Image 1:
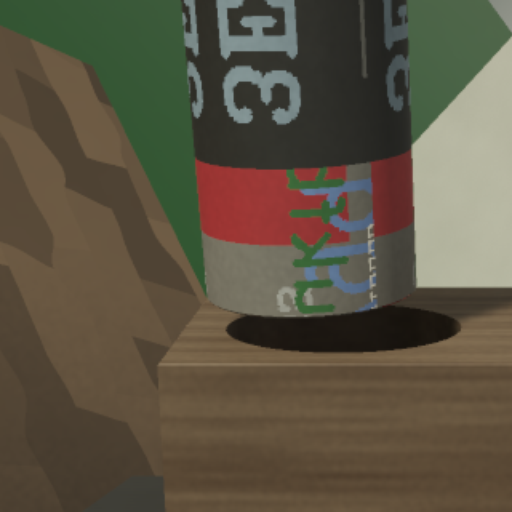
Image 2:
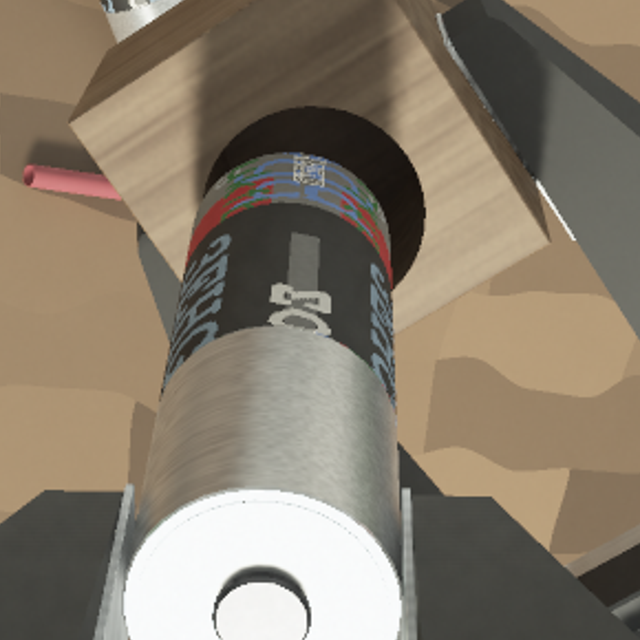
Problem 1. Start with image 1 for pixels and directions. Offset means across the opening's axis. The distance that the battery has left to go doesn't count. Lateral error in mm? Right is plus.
-3.1 mm

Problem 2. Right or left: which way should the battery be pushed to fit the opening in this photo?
It should be pushed to the right.

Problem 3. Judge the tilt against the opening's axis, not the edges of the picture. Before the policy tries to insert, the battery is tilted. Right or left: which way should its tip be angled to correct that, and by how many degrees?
Left, 2 degrees

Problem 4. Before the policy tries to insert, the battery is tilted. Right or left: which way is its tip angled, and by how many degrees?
Right, 2 degrees

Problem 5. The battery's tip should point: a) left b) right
a

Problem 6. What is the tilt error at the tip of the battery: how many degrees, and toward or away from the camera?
4° away from the camera
